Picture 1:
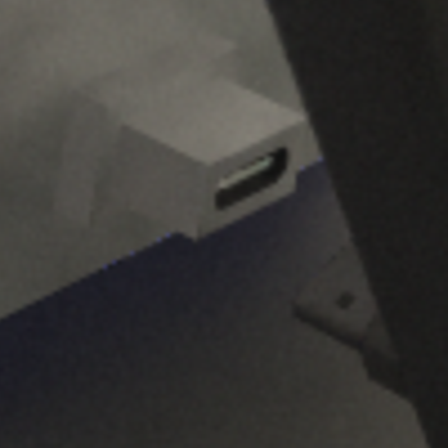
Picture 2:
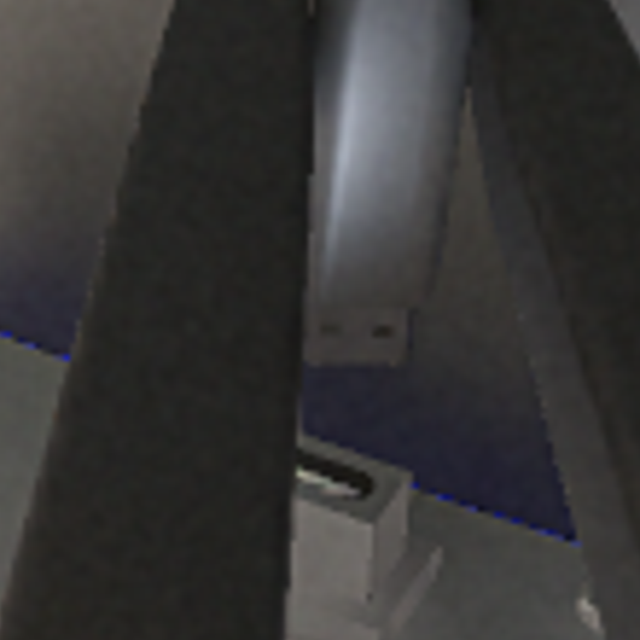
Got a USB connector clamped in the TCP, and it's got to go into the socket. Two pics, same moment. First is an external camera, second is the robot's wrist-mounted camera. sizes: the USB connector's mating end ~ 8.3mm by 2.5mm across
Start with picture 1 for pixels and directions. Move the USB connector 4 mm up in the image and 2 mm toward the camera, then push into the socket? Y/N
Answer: No. Tilt the USB connector's rear end 2.6 deg away from the camera, pivoting on its tip. Roll it 28.6 deg clockwise, as seen from its rear end. Then make that move, and slide it straight in.

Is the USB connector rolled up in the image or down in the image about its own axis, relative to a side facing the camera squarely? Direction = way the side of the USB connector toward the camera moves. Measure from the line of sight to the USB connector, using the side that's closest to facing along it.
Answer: up

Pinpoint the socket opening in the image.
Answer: (252, 178)

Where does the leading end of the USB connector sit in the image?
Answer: (326, 274)

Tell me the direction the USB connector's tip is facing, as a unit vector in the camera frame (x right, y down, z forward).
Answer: [-0.63, -0.40, 0.67]

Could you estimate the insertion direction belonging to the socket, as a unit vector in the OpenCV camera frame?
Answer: [-0.67, -0.38, 0.63]

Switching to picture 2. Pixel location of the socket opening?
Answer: (316, 471)

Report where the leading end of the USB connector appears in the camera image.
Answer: (351, 354)

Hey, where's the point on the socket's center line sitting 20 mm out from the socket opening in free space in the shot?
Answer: (328, 246)

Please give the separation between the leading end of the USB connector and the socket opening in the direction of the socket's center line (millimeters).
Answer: 8

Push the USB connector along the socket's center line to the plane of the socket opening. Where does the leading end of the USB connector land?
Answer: (346, 435)

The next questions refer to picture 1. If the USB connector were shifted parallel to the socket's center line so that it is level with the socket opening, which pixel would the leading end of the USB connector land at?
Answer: (240, 231)

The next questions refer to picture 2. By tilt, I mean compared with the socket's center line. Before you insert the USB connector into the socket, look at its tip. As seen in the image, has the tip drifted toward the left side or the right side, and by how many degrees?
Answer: The left side, 2.8 degrees

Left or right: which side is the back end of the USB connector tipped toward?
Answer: Right

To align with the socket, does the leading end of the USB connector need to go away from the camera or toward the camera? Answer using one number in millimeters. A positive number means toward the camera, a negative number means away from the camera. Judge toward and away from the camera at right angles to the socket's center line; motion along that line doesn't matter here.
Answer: 4

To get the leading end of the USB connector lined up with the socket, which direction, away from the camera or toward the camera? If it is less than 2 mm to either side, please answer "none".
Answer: toward
